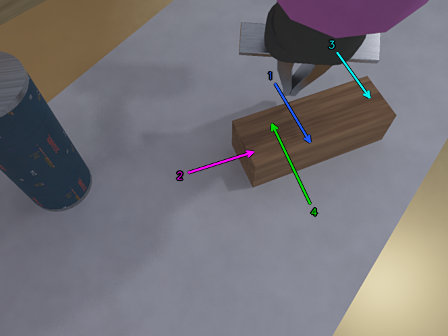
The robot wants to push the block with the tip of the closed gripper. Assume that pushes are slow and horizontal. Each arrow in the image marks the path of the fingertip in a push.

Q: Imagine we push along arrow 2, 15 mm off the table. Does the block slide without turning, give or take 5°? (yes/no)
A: yes
